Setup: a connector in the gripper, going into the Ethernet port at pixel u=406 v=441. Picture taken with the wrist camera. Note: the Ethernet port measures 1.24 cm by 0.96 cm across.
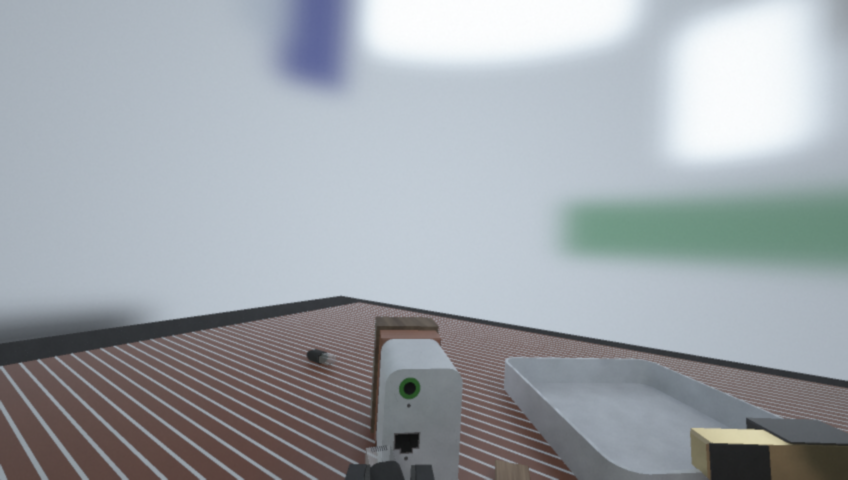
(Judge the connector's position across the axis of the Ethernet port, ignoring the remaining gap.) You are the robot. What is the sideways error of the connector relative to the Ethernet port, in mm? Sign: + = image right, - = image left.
-15 mm
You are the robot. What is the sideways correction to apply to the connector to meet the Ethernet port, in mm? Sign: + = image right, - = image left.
+15 mm
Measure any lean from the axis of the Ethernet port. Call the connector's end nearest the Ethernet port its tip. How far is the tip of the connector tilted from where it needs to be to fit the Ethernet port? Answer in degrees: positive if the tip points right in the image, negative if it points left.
-8°
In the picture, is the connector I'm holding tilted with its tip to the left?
Yes
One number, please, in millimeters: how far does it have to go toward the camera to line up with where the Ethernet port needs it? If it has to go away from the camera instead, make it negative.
-3 mm
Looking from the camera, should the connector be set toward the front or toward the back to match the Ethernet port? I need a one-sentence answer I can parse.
It should be set toward the back.
